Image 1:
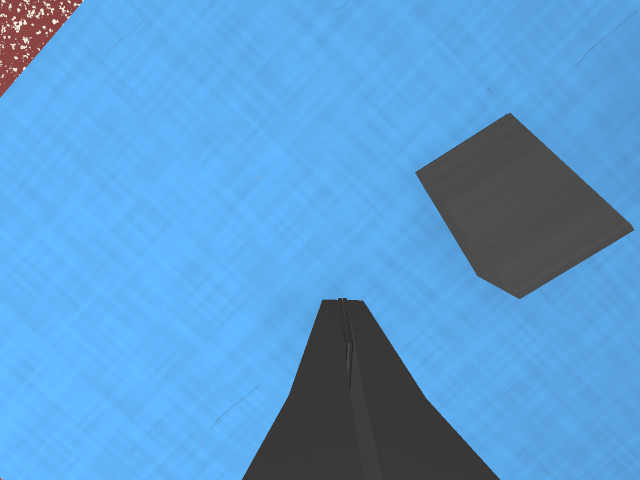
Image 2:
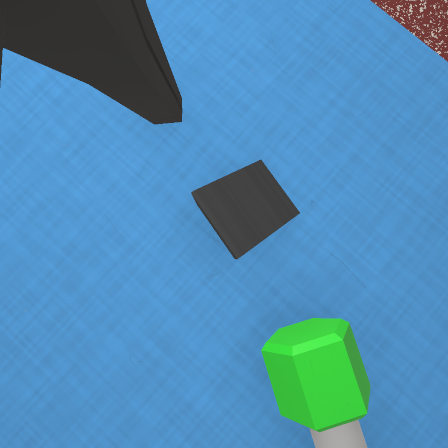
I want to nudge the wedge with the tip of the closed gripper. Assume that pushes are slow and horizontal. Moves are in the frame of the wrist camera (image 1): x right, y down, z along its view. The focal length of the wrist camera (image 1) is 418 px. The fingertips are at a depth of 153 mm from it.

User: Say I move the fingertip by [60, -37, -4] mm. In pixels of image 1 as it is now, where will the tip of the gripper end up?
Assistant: [511, 215]

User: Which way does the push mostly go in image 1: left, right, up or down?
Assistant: right

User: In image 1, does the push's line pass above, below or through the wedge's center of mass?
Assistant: Through it

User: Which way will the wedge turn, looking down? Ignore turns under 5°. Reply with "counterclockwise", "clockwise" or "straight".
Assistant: straight
